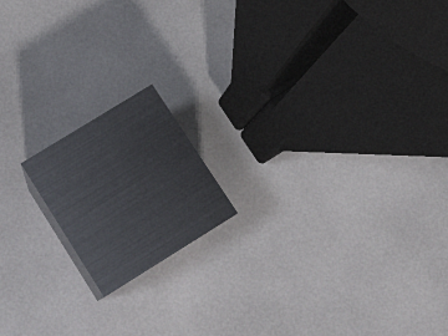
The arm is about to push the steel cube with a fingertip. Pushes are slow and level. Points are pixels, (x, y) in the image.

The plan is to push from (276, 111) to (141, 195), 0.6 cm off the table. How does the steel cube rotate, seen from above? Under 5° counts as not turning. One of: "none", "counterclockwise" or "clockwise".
none
